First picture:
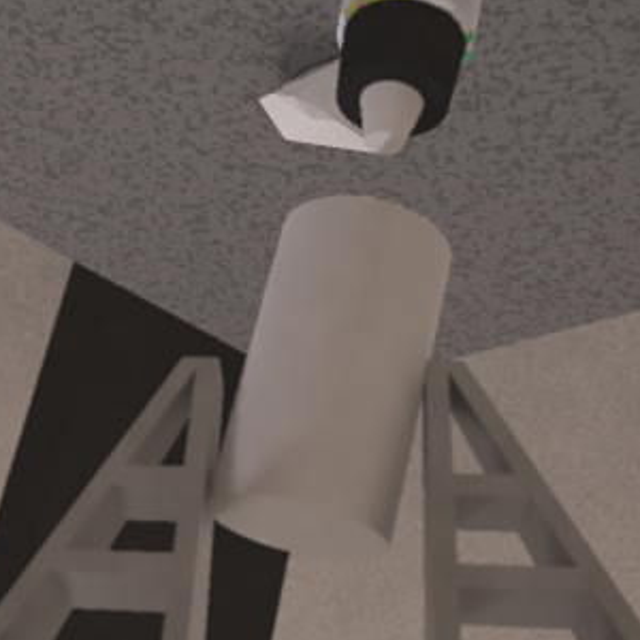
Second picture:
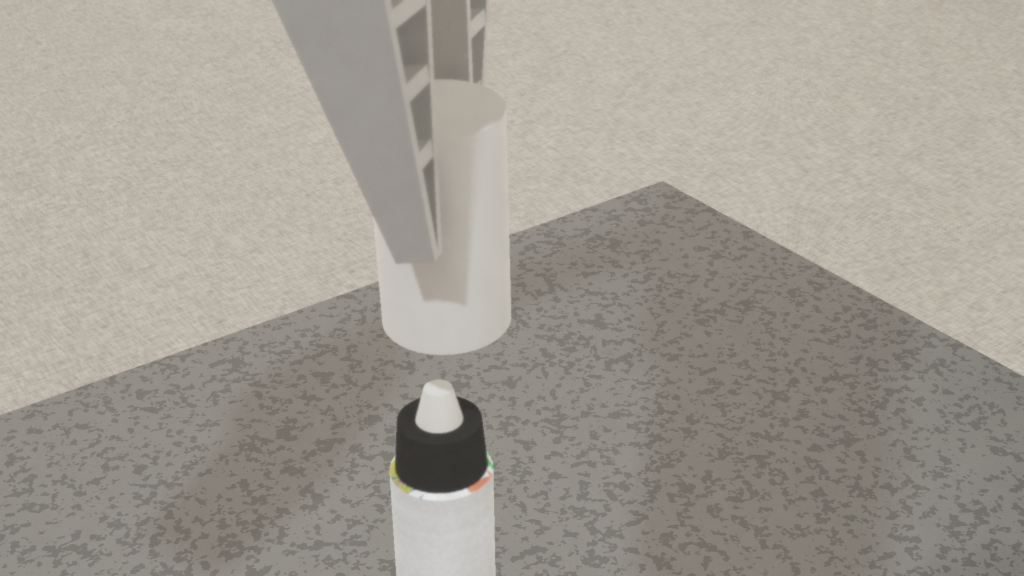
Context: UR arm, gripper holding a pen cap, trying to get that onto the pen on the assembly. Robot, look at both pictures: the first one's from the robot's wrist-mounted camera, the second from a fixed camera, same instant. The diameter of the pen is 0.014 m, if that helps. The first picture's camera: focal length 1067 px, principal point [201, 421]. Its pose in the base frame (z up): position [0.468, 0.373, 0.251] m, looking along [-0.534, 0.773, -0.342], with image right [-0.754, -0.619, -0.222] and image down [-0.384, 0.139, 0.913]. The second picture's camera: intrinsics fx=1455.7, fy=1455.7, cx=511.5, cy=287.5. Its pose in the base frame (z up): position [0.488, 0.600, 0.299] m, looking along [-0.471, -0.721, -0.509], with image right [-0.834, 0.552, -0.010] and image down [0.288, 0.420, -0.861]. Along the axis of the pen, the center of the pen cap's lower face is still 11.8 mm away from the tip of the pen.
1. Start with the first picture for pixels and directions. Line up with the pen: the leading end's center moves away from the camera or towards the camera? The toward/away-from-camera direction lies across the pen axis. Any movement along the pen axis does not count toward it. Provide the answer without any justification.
towards
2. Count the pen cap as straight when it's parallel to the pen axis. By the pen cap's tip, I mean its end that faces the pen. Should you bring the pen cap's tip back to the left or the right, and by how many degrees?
The left, 2°
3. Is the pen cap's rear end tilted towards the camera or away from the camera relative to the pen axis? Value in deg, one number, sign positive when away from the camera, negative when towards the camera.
0
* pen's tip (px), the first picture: [383, 143]
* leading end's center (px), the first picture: [366, 243]
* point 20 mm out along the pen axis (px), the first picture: [351, 302]
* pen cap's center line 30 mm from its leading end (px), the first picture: [303, 502]
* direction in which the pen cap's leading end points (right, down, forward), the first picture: [0.26, -0.90, 0.34]
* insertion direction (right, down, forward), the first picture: [0.22, -0.91, 0.34]
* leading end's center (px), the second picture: [446, 319]
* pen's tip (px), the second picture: [438, 387]
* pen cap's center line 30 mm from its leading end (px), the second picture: [436, 128]
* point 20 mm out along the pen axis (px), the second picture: [432, 268]
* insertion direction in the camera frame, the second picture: [0.01, 0.86, 0.51]
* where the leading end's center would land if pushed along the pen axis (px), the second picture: [449, 388]
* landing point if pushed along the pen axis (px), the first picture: [384, 152]
